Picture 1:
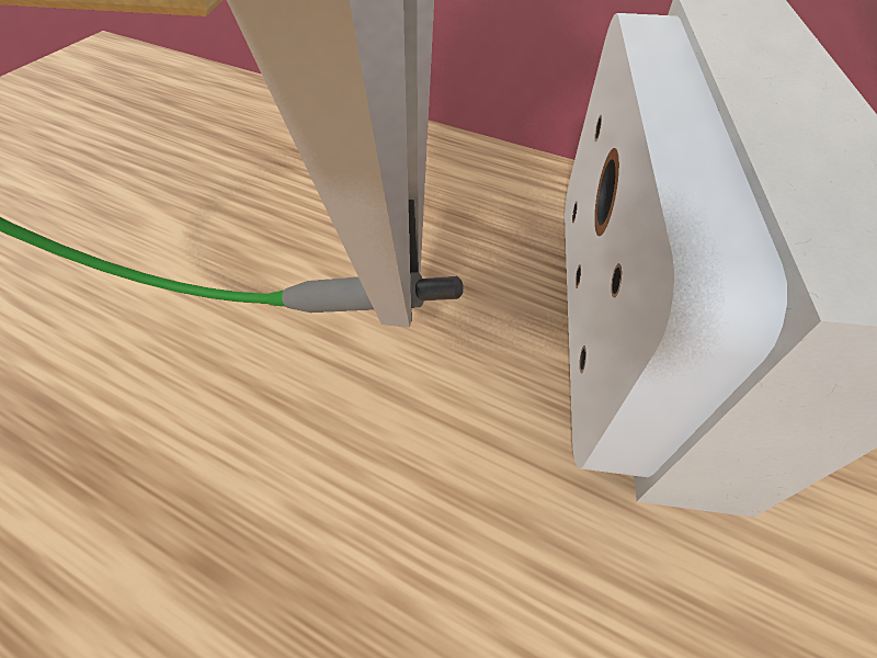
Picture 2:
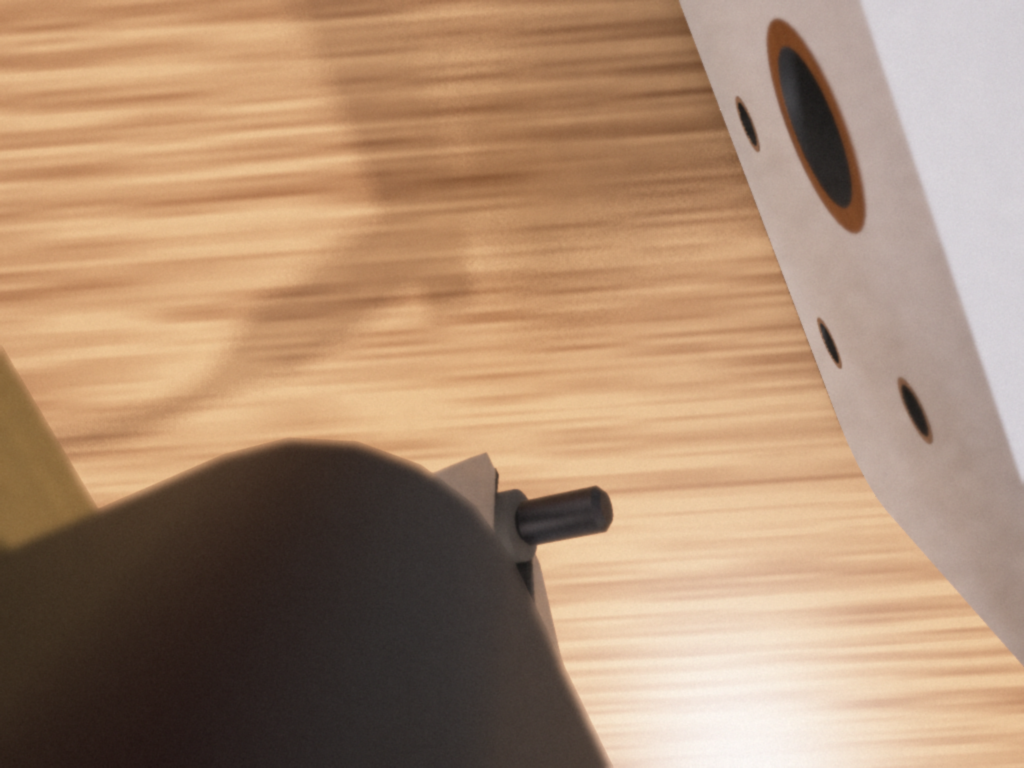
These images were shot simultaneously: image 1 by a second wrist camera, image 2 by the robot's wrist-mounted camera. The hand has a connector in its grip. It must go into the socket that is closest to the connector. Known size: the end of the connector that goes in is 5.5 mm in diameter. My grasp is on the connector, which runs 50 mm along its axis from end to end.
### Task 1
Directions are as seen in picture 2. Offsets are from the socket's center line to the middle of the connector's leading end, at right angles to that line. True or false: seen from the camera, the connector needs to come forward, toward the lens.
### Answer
True
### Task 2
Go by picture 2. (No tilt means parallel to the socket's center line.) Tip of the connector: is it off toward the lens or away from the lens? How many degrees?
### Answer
Toward the lens, 15°
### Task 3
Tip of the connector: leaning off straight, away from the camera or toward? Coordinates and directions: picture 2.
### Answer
Toward
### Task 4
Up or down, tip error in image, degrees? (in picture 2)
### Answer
Down 10°
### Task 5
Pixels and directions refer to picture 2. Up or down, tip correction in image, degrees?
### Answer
Up 10°
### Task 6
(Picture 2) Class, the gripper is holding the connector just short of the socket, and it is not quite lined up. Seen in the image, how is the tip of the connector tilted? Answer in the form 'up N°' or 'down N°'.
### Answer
down 10°
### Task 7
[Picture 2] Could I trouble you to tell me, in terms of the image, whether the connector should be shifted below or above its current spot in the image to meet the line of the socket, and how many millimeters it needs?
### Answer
Below, 3 mm
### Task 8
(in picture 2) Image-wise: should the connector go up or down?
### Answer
Down
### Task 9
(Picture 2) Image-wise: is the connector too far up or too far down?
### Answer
Too far up
